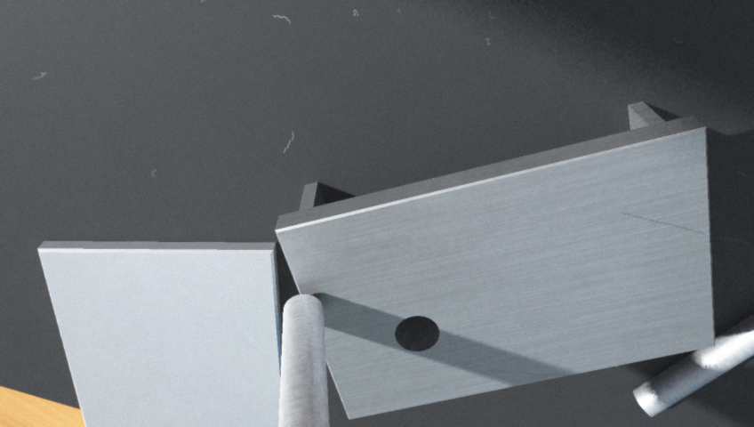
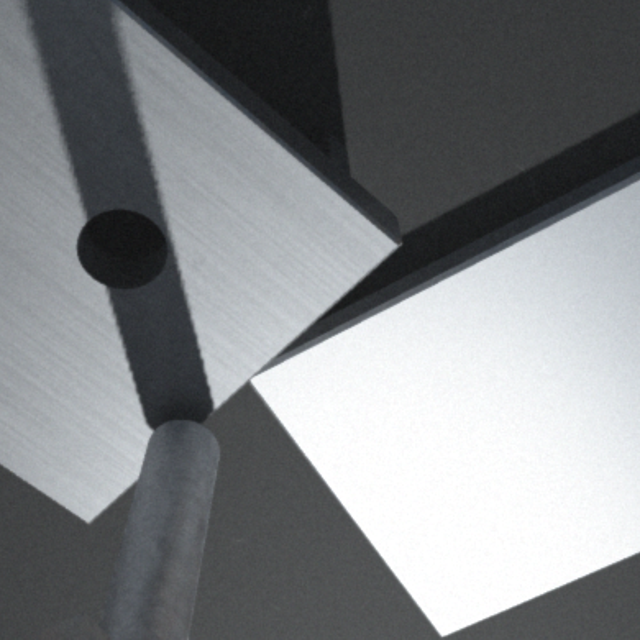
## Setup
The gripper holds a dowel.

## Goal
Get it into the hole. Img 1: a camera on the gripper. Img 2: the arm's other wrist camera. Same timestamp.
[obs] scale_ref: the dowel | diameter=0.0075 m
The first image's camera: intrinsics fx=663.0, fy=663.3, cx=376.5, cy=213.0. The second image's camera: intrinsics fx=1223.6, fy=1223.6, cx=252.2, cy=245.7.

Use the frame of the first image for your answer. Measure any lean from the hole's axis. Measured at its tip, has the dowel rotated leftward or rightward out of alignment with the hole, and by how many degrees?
Leftward, 5.8°

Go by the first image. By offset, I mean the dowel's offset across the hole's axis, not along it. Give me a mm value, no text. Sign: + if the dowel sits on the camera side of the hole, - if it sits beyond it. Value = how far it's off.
7

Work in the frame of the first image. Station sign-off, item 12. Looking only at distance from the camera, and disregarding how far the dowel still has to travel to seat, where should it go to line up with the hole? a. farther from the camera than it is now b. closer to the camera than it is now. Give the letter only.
a

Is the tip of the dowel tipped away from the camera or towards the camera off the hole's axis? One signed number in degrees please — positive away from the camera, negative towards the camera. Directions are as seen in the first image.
0.9
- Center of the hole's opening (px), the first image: (417, 333)
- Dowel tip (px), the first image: (303, 310)
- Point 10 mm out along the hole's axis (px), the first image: (420, 368)
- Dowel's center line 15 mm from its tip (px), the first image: (303, 362)
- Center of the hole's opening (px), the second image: (122, 250)
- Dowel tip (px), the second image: (183, 450)
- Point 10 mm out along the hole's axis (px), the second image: (110, 303)
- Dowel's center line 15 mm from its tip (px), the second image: (163, 541)
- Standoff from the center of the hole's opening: 2 mm
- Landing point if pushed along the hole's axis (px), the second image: (184, 436)
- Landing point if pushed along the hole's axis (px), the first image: (304, 303)

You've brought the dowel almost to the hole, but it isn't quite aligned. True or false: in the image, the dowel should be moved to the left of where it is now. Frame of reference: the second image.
True

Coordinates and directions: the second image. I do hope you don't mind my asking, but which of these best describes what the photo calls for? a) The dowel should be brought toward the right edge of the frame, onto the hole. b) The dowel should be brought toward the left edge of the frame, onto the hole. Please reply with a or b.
b
